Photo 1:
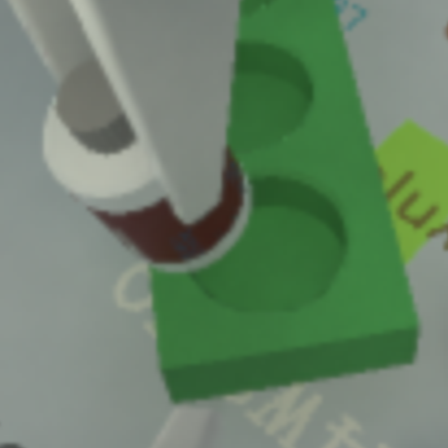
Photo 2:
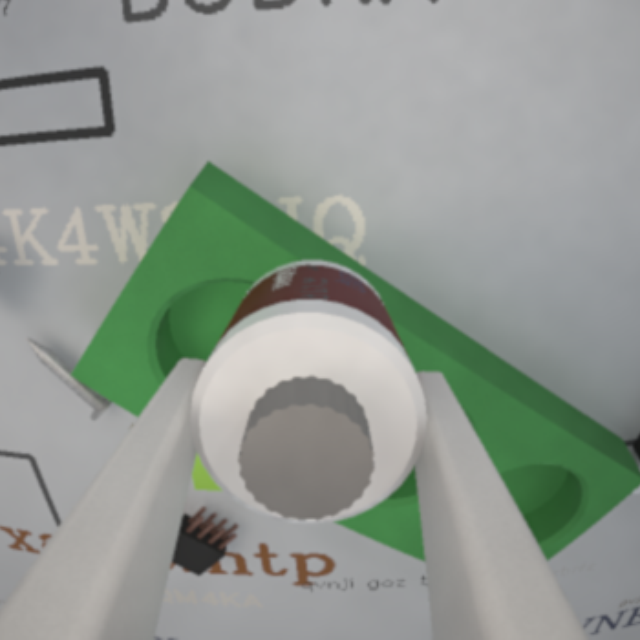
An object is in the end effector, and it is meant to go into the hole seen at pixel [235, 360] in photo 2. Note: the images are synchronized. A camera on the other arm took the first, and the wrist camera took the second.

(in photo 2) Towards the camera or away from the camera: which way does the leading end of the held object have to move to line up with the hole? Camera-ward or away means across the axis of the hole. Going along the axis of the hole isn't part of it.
away
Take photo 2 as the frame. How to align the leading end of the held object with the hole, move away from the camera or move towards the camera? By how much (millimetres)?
15.3 mm away
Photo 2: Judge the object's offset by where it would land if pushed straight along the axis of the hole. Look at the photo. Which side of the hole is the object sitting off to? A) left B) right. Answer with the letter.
B
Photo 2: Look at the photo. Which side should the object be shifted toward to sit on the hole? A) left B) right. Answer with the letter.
A
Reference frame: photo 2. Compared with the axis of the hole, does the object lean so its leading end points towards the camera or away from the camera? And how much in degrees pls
15 degrees away
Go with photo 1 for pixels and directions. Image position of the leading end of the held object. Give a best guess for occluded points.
[186, 209]
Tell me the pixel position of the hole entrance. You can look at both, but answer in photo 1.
[267, 237]
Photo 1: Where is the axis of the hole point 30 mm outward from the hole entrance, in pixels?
[260, 178]
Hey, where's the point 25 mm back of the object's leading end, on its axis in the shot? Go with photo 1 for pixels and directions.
[157, 173]
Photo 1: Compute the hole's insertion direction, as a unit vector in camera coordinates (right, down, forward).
[0.02, 0.60, 0.80]
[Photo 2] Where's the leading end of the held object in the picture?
[312, 336]
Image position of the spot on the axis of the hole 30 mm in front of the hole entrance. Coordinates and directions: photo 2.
[218, 428]
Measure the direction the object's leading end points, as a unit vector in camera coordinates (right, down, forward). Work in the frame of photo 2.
[0.03, -0.07, 1.00]
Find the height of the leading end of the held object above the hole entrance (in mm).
5.9
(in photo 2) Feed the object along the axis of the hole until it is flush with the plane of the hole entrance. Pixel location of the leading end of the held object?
[312, 325]
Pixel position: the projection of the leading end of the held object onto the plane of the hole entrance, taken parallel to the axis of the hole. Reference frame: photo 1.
[189, 220]
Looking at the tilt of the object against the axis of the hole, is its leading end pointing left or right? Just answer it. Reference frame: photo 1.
right
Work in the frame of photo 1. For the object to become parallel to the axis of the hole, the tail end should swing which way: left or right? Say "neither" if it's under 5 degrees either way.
right
